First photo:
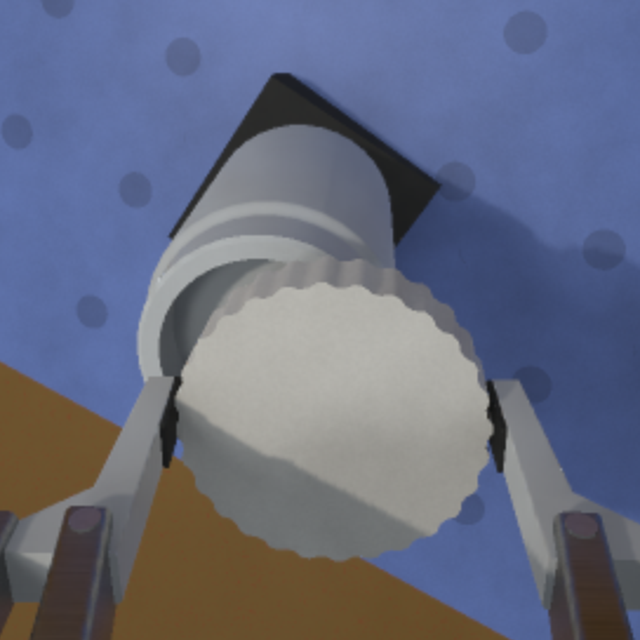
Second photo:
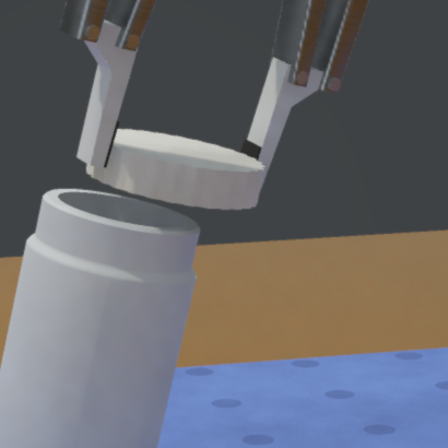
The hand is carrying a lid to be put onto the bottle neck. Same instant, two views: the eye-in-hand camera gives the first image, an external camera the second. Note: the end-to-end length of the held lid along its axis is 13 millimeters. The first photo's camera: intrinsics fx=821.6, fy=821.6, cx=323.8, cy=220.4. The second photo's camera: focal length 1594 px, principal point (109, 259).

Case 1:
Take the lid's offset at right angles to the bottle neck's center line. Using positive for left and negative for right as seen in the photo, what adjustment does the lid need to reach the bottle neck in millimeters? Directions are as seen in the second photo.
+14 mm
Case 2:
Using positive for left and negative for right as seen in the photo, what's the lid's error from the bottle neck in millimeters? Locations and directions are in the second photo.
-14 mm
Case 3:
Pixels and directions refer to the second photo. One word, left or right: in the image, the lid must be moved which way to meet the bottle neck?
left
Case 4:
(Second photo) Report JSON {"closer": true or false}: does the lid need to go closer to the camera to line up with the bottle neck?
{"closer": true}
